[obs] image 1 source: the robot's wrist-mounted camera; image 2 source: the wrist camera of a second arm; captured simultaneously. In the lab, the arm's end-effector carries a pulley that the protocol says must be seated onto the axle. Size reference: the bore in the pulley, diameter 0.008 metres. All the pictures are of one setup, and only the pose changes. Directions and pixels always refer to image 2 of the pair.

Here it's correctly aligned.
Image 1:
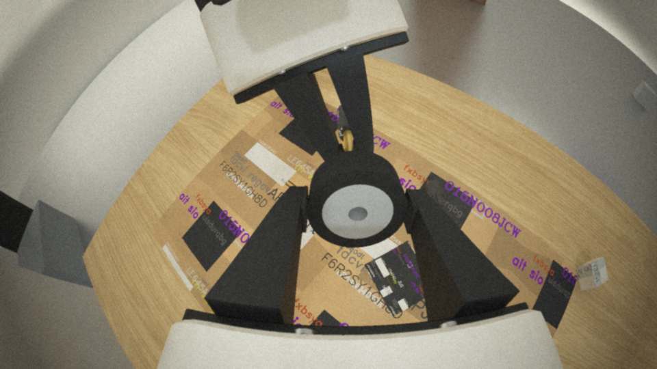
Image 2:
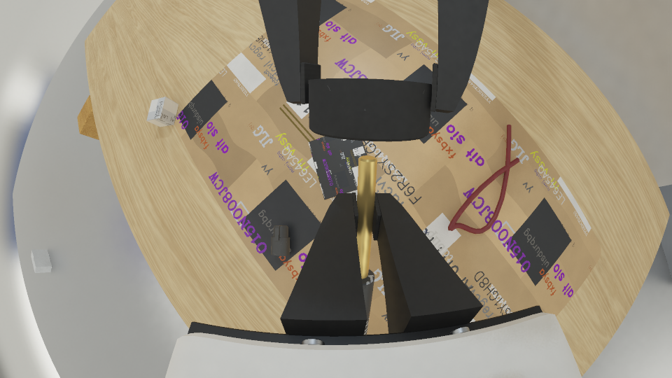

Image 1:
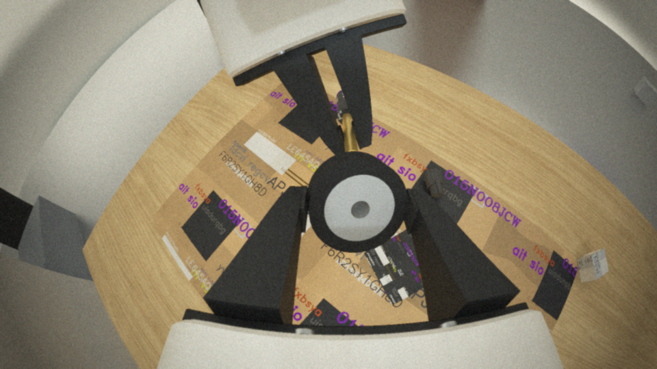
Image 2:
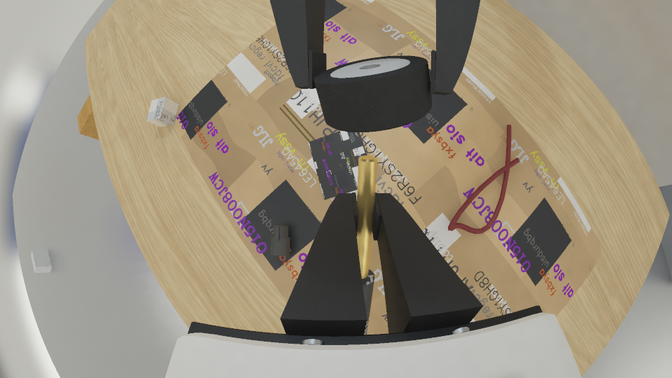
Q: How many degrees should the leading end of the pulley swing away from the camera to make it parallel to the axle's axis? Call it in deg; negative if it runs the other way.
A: -15.3
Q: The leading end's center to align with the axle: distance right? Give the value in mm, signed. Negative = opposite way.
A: -3.0
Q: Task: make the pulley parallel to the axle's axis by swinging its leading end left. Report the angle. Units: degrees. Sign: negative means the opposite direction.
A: 11.3
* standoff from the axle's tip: 17.0 mm

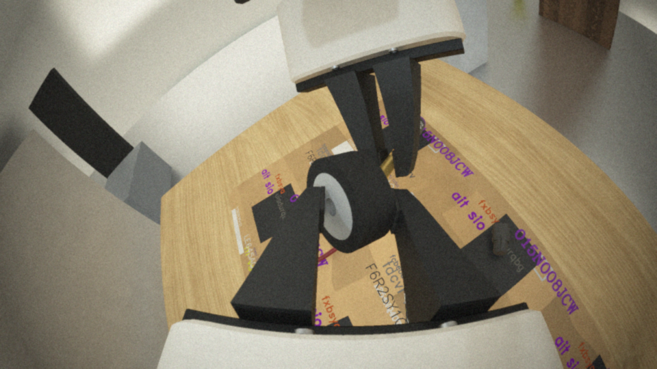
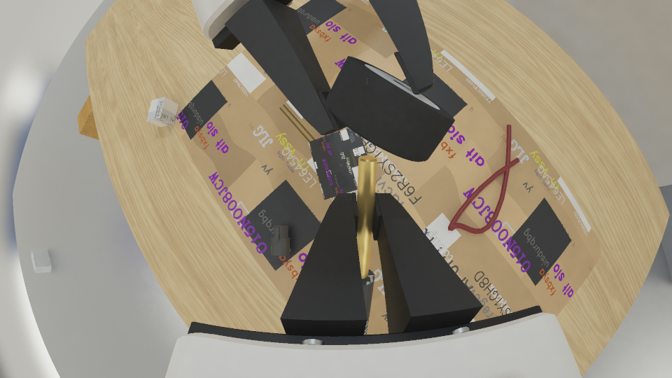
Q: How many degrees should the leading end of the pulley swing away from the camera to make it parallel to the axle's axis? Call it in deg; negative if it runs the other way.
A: -8.4
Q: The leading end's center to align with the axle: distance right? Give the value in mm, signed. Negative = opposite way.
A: -3.4
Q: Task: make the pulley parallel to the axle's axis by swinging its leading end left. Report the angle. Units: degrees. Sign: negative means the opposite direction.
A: -27.0
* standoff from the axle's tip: 11.5 mm
